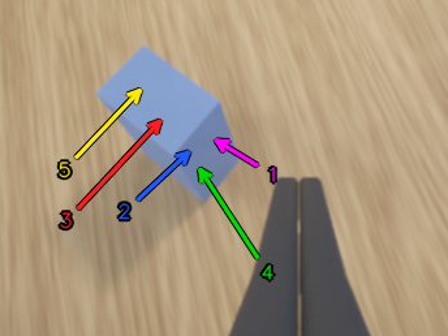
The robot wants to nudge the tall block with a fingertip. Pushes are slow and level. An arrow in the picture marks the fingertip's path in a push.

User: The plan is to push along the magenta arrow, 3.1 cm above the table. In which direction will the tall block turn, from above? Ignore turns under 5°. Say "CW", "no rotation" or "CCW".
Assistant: CCW
